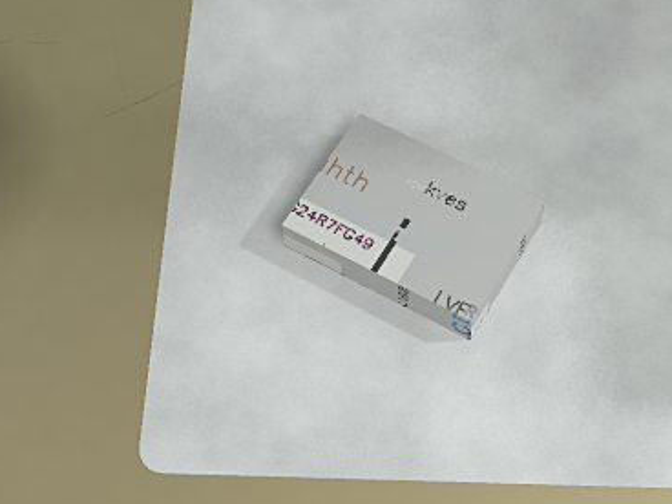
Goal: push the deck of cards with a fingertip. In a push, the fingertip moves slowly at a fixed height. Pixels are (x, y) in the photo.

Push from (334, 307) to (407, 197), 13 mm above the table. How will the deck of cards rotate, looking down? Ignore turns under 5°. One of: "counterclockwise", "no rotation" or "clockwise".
clockwise
